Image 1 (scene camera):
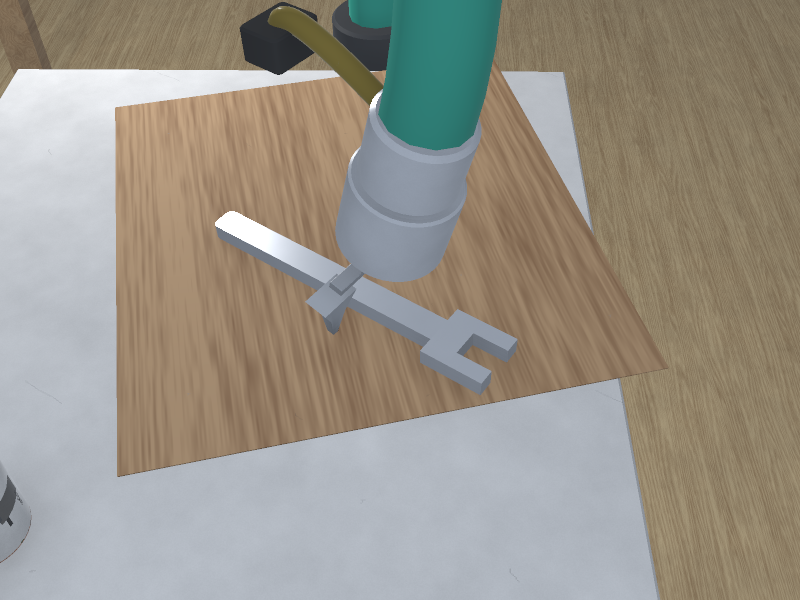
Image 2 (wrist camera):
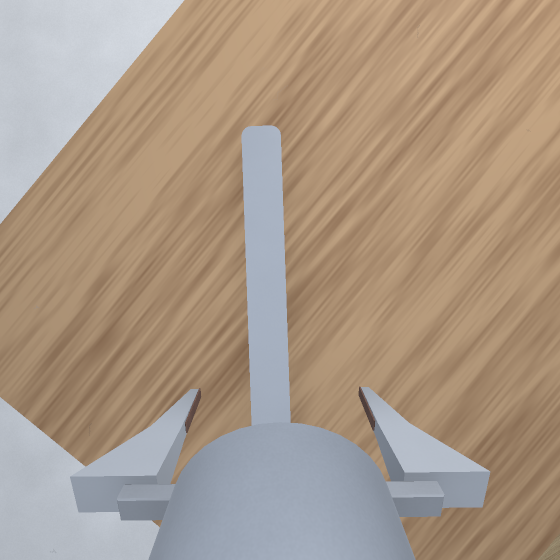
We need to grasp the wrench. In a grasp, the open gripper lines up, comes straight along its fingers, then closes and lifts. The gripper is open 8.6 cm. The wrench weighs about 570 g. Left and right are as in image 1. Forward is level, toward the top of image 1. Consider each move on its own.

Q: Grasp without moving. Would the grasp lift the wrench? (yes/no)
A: yes

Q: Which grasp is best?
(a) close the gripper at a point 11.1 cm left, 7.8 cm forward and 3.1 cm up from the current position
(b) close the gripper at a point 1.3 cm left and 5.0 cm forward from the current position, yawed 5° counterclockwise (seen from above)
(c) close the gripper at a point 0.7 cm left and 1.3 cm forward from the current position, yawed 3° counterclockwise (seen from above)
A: (c)

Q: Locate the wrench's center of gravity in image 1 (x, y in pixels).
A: (362, 295)

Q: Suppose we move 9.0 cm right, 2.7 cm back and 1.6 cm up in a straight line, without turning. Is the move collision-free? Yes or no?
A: Yes

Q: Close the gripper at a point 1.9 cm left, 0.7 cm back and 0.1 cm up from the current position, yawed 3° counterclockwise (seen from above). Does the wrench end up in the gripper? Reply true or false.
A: true

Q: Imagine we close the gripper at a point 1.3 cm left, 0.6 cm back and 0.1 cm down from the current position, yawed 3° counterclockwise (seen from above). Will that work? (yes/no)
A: yes
